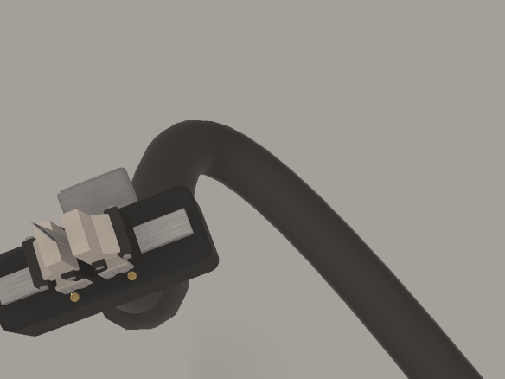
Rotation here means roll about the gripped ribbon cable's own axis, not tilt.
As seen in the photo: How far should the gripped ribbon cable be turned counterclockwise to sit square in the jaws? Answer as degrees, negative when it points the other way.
-31
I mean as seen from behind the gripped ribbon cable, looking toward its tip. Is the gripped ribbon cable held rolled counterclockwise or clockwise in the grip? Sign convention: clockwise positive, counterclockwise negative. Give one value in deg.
+31
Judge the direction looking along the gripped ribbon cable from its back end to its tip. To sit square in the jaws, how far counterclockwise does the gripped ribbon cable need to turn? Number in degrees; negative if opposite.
+31
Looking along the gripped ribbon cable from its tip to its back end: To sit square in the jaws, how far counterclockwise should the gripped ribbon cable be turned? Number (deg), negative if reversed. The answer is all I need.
-31
